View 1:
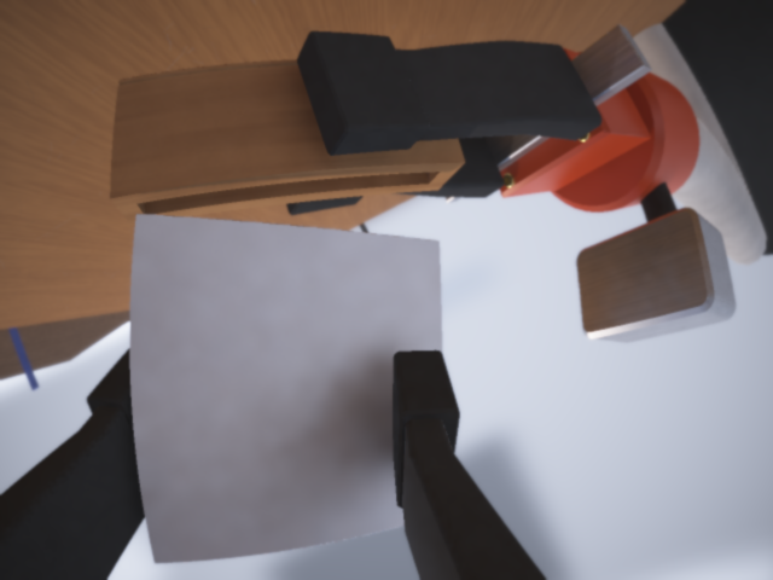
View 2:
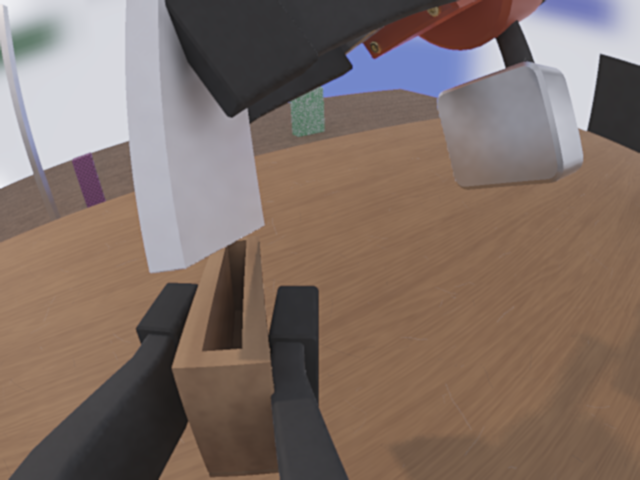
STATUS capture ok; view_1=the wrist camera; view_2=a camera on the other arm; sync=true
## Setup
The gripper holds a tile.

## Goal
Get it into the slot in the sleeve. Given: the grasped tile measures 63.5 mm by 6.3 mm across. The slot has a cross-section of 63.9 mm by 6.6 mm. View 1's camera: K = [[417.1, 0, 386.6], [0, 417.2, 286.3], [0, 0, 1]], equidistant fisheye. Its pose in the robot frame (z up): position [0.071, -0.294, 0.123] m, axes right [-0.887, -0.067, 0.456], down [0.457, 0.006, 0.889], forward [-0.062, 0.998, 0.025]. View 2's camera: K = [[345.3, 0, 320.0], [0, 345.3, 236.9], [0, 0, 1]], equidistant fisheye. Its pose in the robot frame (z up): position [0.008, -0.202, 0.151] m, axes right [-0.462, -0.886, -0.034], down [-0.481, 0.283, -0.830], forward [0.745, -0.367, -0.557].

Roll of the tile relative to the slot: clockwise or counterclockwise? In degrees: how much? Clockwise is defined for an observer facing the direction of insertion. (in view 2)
11.5 degrees clockwise
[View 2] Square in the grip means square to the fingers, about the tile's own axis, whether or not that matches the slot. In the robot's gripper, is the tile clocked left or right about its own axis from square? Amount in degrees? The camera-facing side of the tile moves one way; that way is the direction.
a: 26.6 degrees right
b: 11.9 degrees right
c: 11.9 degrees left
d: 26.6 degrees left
d
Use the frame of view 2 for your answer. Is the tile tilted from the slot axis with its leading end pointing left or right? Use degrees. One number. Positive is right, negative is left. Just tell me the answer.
4.4
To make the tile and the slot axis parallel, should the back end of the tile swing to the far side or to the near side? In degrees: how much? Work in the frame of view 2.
10.1 degrees to the near side
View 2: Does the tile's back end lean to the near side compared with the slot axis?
no
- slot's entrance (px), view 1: [293, 188]
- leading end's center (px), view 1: [299, 229]
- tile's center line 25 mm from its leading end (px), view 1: [298, 356]
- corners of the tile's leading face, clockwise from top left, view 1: [136, 213], [439, 240], [424, 245], [139, 222]
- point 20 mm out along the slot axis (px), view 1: [309, 283]
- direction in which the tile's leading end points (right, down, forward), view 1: [-0.02, -0.99, 0.10]
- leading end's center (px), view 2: [227, 241]
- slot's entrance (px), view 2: [231, 276]
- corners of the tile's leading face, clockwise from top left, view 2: [150, 273], [246, 228], [264, 225], [185, 269]
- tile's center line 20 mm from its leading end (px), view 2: [213, 157]
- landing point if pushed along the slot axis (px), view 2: [231, 276]
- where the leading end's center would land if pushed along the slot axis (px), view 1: [293, 189]
